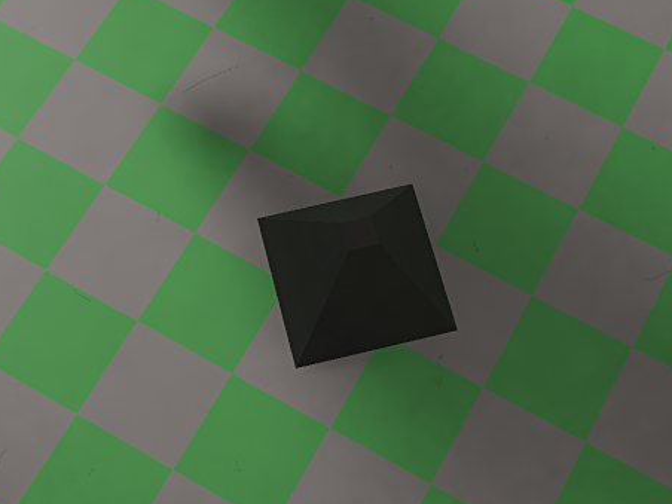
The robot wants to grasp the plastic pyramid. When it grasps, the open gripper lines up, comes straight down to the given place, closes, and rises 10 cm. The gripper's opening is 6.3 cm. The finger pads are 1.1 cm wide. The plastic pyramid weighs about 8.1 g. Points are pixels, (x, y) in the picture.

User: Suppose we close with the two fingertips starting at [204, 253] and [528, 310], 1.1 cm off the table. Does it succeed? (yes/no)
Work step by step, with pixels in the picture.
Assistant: Way in: clear.
The fingers overlap it by 0.9 cm from their tips.
They meet a corner or a slope.
That's too steep for friction to hold.
Answer: no
